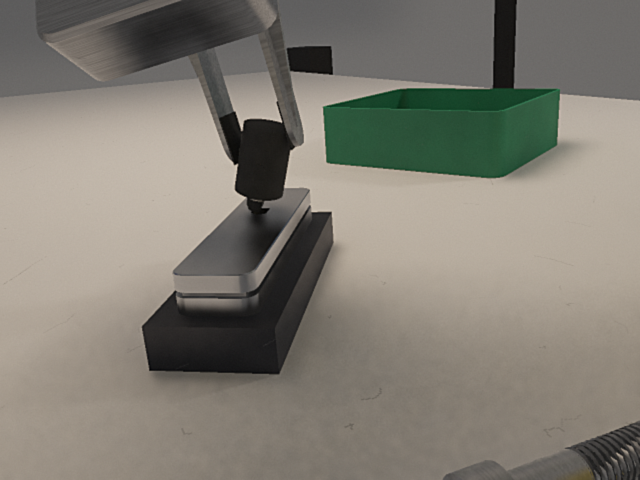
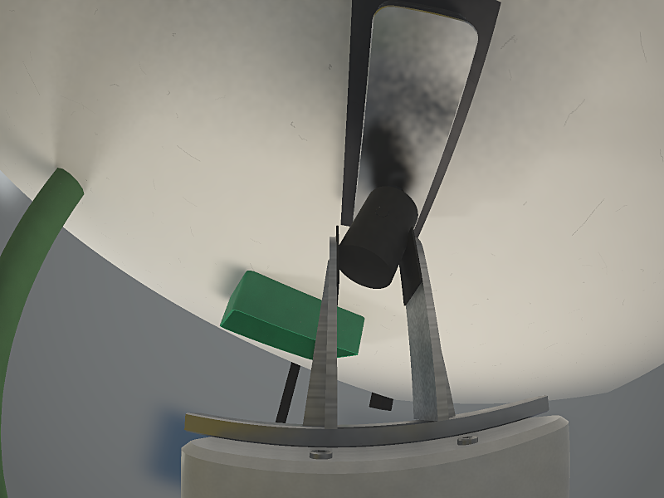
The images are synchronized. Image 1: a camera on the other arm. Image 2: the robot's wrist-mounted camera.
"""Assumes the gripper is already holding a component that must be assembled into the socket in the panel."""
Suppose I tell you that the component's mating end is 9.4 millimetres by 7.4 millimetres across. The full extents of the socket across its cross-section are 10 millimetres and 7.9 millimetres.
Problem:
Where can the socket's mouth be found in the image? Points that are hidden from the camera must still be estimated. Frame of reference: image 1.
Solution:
(261, 211)
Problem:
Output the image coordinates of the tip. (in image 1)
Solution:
(256, 209)
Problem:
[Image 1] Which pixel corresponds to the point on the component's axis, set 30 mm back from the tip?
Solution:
(266, 145)
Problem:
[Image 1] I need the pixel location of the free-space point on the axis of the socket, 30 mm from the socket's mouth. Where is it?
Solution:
(255, 144)
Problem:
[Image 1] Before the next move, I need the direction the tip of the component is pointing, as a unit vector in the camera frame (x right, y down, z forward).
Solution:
[-0.18, 0.92, 0.36]
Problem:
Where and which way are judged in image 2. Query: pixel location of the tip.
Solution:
(398, 196)
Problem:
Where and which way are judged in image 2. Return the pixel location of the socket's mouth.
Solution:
(392, 193)
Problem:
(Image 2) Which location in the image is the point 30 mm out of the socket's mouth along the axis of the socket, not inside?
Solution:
(385, 253)
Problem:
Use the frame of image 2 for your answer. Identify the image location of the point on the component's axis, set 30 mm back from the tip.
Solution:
(372, 249)
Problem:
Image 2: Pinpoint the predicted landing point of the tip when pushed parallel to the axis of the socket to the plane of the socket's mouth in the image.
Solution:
(398, 195)
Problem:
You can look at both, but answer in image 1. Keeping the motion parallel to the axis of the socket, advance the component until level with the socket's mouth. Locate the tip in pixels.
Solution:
(256, 211)
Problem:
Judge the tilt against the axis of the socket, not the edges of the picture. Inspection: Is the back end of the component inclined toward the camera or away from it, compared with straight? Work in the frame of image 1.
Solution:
The back end is inclined 5° toward the camera.
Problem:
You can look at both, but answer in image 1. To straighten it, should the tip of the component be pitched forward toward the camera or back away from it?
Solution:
The tip should be pitched forward toward the camera.
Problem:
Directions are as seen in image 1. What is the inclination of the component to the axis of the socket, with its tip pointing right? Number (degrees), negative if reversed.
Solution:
-14
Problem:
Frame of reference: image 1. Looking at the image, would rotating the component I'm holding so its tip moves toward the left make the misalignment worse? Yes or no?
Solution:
Yes
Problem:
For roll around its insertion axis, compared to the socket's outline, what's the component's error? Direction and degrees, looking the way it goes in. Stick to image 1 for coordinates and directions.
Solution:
Counterclockwise 6°
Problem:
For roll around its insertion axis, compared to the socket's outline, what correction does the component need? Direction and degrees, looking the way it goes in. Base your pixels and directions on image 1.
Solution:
Clockwise 6°
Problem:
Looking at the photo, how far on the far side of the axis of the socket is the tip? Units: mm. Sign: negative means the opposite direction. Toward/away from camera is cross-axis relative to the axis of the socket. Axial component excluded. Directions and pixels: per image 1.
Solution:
1
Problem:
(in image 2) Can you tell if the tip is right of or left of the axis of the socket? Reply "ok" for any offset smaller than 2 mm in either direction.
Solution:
Right
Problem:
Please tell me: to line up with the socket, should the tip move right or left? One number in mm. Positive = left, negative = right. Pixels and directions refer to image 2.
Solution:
3
